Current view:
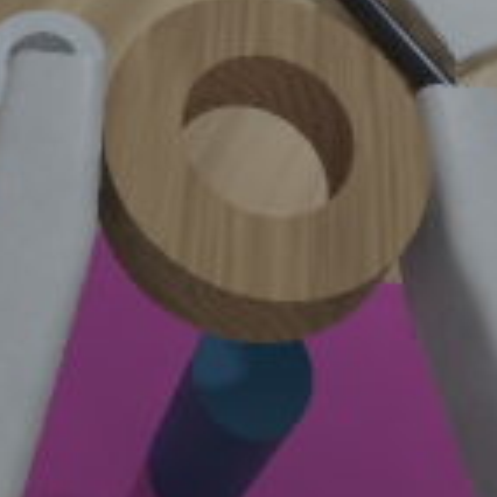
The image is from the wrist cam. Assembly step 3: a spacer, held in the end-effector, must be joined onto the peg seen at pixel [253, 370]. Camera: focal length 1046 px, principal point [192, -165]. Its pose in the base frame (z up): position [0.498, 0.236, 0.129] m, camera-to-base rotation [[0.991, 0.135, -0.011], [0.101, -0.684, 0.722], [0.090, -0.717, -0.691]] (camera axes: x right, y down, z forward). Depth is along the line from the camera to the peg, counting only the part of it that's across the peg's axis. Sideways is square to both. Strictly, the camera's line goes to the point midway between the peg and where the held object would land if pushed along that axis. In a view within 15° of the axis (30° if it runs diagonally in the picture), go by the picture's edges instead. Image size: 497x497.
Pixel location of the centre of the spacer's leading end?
[247, 180]
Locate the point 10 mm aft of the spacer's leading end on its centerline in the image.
[266, 135]
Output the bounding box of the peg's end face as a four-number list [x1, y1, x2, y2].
[192, 307, 313, 439]
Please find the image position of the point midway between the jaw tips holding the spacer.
[251, 112]
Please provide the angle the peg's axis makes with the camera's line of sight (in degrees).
22°
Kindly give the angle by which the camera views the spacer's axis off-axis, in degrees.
30°
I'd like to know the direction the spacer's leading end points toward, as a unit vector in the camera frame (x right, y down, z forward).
[-0.17, 0.70, 0.70]
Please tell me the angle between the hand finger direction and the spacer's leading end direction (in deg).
90°
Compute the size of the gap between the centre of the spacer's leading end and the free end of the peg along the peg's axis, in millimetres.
10 mm
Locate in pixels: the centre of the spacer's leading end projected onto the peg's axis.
[275, 334]
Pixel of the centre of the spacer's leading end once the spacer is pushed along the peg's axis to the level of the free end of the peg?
[228, 222]
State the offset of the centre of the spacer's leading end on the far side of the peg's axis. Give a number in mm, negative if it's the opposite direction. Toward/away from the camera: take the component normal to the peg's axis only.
13
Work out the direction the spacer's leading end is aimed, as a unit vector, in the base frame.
[-0.08, 0.01, -1.00]
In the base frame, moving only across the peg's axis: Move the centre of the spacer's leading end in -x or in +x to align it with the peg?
+x
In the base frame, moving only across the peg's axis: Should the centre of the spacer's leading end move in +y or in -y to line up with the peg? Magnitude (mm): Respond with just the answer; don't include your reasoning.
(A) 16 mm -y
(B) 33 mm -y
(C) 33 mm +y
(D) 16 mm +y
A
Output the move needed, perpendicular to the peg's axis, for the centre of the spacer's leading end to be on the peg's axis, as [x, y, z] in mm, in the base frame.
[3.9, -16.0, -0.3]
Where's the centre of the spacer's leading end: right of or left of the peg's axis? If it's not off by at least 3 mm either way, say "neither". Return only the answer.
left
